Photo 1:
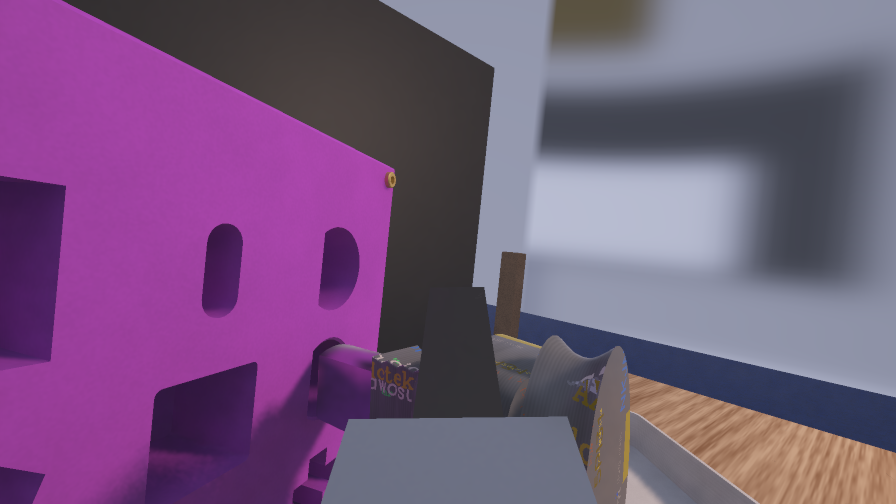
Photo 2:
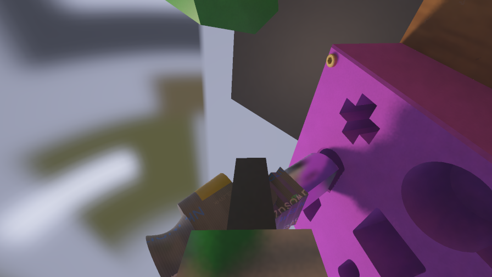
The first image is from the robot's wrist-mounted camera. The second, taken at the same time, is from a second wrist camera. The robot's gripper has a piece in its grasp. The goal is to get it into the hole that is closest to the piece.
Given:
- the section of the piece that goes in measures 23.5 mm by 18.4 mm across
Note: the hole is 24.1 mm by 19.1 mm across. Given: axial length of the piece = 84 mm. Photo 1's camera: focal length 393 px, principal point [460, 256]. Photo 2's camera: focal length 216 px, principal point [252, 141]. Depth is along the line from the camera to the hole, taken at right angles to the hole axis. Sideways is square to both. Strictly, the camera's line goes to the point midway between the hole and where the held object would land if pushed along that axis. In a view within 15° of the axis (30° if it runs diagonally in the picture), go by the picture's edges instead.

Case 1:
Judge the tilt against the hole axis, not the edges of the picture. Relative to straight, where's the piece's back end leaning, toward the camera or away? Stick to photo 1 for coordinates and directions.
It's leaning toward the camera.

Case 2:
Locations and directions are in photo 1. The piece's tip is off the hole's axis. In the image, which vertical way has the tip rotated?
Up
